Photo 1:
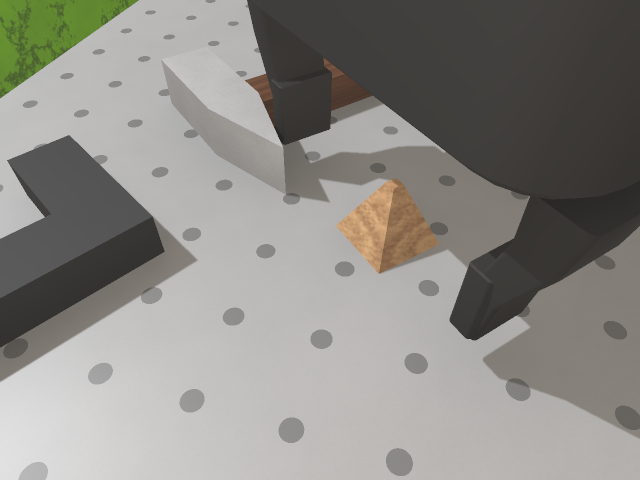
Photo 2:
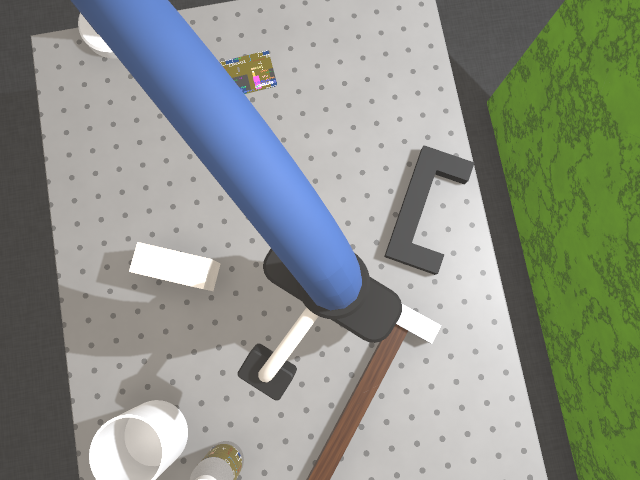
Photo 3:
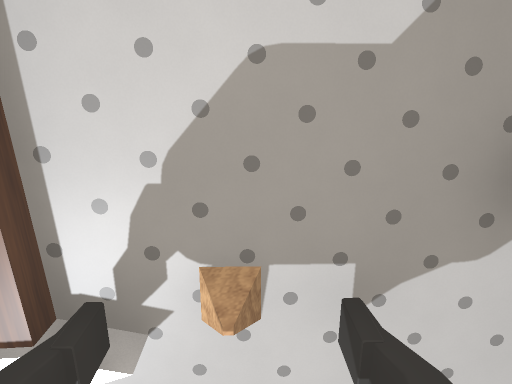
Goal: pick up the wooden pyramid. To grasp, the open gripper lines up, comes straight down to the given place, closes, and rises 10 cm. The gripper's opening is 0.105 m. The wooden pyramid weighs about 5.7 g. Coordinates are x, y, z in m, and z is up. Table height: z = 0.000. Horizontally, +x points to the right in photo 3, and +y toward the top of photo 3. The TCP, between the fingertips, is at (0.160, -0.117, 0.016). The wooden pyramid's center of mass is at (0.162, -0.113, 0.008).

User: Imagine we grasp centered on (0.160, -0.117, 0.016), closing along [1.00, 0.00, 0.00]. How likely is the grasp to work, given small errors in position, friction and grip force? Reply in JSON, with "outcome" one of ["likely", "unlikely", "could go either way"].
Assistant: {"outcome": "likely"}
